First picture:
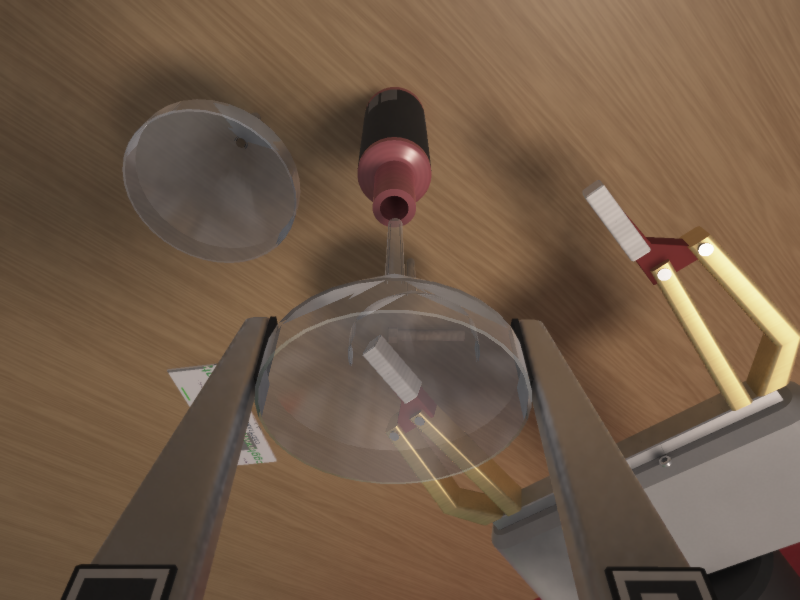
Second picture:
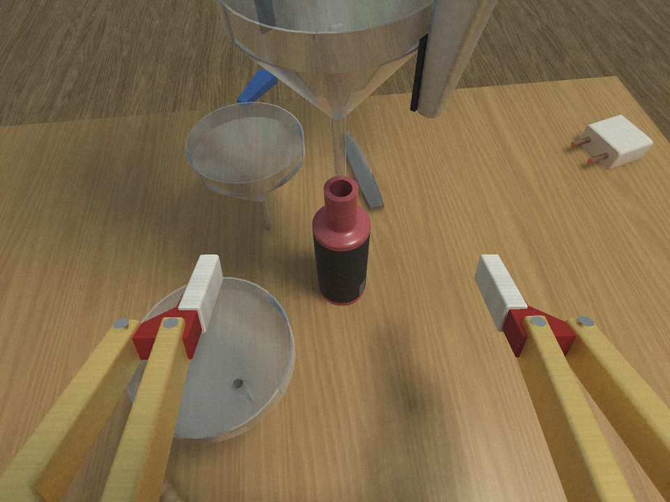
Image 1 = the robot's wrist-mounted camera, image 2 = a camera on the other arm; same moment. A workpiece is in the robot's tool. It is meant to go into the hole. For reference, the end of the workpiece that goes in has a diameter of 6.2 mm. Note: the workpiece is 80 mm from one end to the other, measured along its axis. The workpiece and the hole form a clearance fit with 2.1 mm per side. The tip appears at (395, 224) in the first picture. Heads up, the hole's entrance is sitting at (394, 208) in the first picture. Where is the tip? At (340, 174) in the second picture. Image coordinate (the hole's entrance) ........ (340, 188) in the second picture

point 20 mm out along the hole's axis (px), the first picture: (394, 238)
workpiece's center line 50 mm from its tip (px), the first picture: (394, 322)
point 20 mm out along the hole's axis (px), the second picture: (340, 155)
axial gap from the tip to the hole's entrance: 9.8 mm
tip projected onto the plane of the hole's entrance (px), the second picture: (340, 189)
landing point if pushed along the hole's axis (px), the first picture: (395, 210)

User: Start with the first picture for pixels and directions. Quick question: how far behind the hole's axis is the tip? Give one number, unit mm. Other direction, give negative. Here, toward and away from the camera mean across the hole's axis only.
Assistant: 0.7

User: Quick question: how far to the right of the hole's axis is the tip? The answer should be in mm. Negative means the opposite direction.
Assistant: 0.4

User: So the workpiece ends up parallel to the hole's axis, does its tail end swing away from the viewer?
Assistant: no

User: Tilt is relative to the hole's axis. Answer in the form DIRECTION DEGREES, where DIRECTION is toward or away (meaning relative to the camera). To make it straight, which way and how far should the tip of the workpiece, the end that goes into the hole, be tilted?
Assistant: away 1.6

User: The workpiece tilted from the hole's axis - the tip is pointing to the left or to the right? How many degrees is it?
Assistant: right, 0.2 deg
